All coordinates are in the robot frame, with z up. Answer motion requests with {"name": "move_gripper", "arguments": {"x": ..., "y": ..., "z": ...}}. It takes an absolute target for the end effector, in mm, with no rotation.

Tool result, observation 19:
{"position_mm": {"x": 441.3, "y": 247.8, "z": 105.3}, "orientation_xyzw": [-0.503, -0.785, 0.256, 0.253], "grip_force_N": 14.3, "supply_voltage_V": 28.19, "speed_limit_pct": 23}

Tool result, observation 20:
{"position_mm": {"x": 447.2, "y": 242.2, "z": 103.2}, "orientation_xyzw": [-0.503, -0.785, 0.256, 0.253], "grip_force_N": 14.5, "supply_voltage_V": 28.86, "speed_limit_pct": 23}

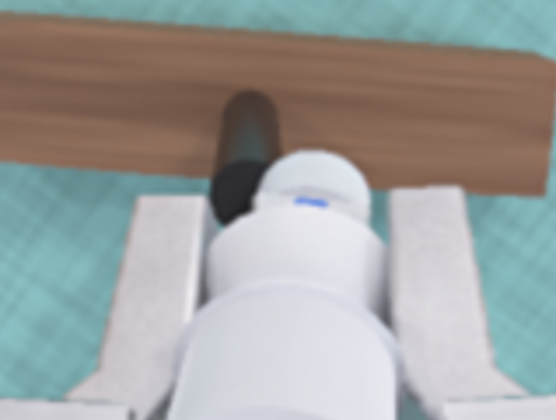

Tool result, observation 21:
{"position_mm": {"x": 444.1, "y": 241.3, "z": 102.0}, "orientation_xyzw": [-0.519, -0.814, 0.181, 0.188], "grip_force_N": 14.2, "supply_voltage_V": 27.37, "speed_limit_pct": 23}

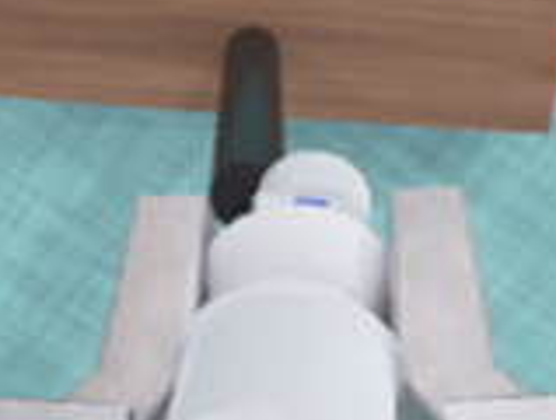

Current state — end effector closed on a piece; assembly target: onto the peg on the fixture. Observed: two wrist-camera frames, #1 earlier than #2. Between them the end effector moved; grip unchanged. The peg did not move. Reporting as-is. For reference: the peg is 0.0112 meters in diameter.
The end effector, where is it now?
{"x": 444.1, "y": 241.3, "z": 102.0}
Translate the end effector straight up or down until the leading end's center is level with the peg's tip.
{"name": "move_gripper", "arguments": {"x": 444.1, "y": 241.3, "z": 101.0}}
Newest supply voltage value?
27.37 V
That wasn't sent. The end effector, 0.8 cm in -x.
{"name": "move_gripper", "arguments": {"x": 436.1, "y": 241.3, "z": 102.0}}
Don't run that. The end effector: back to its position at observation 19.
{"name": "move_gripper", "arguments": {"x": 441.3, "y": 247.8, "z": 105.3}}
